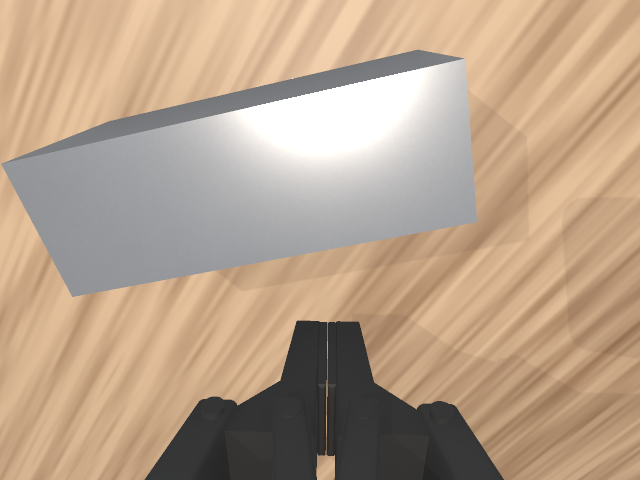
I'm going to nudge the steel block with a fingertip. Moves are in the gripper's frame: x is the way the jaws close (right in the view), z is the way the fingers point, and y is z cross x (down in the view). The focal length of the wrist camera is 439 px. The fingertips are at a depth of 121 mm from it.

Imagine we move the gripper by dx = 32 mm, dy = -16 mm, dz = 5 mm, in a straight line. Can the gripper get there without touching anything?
Yes.

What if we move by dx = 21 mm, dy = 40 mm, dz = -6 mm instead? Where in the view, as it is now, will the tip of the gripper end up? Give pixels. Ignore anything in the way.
(394, 476)

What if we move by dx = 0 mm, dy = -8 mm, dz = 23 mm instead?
(328, 284)
